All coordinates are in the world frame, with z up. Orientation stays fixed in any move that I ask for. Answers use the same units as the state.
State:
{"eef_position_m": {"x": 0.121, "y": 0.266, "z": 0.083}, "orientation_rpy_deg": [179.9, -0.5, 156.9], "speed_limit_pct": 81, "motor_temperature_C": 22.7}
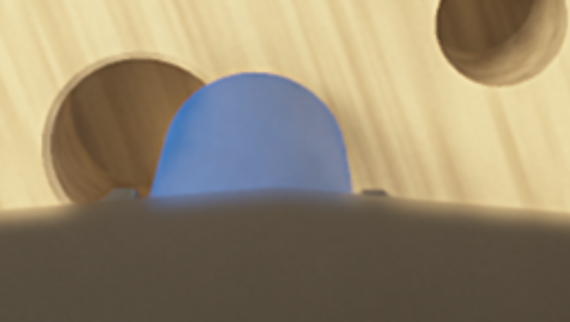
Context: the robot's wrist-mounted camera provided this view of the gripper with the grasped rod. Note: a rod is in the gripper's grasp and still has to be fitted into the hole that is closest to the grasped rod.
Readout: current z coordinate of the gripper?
0.083 m
